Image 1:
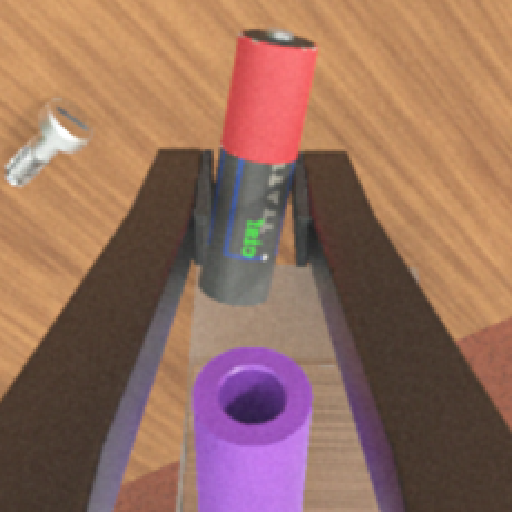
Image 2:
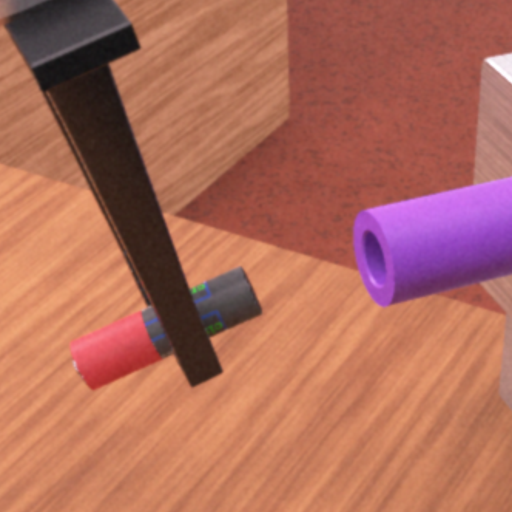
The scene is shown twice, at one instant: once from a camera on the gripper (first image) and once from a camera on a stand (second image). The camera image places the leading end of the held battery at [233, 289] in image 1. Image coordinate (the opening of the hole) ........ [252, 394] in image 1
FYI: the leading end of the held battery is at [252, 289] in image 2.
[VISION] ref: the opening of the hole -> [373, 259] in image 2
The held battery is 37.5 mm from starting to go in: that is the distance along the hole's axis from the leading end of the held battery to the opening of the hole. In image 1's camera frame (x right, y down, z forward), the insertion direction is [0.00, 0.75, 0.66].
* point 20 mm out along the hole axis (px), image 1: [253, 337]
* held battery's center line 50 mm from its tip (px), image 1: [279, 37]
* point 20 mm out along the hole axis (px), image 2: [307, 274]
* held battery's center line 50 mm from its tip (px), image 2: [81, 366]
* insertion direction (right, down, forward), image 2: [0.91, -0.25, 0.34]
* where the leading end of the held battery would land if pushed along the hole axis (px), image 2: [380, 259]
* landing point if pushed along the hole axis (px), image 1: [233, 403]
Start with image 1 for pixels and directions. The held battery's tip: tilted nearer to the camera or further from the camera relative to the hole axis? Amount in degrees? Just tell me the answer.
nearer, 20°
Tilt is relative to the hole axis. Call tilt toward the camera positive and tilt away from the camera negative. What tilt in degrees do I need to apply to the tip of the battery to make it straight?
-20°
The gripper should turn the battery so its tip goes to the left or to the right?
So the tip goes to the right.
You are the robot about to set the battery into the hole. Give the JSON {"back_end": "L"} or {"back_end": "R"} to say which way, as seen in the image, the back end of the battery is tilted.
{"back_end": "R"}
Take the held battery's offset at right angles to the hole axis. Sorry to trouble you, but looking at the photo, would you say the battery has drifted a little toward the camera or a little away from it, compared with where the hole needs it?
toward
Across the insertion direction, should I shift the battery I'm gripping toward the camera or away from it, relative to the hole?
I should shift it away from the camera.
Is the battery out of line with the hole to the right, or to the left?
left
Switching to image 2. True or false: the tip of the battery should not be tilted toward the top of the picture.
True
